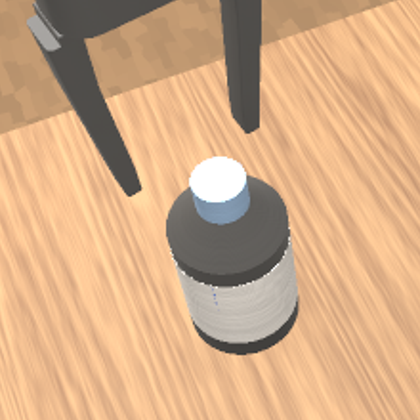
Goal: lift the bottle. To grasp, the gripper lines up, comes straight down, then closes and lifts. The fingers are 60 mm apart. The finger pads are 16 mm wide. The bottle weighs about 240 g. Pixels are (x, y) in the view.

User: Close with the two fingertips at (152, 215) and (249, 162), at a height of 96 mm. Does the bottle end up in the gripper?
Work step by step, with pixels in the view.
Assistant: Way in: clear.
The fingers overlap it by 11 mm from their tips.
They meet a corner or a slope.
That's too steep for friction to hold.
Answer: No.
